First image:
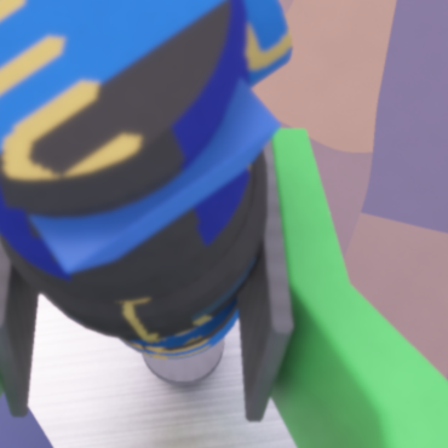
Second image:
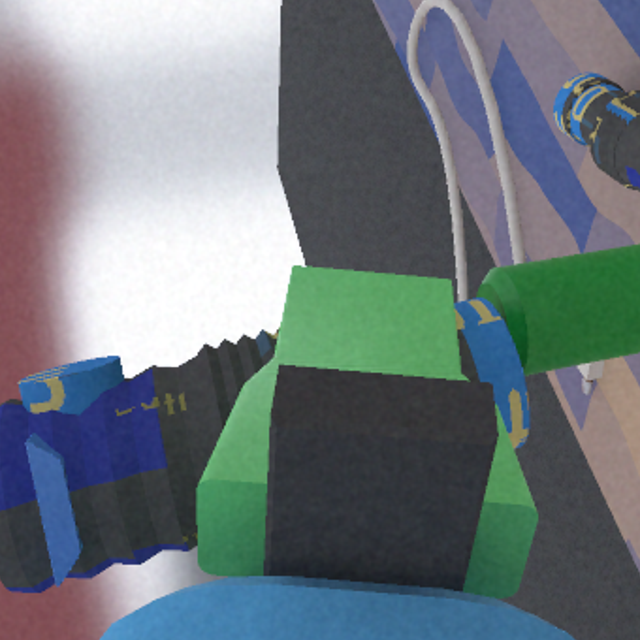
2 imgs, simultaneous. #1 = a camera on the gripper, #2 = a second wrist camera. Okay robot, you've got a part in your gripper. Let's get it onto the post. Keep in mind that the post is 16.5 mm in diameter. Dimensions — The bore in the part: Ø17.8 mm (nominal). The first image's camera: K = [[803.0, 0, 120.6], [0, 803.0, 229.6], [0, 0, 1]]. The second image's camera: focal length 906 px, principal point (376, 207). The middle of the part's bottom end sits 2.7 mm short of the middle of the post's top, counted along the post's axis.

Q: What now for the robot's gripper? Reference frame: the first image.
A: Tilt the part's rear end 5° right, pivoting on its leading end. Move the part 1.1 mm right and 9.0 mm away from the camera. Then guide it straight on.
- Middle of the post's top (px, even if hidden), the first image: (173, 228)
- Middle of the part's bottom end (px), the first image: (170, 283)
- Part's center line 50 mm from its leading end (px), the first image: (102, 129)
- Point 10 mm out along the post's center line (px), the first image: (172, 204)
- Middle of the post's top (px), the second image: (491, 324)
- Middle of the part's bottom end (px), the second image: (498, 371)
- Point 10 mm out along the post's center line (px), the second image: (428, 335)
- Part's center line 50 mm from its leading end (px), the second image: (137, 464)
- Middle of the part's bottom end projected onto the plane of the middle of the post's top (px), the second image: (516, 367)
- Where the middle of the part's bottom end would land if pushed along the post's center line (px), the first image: (171, 288)
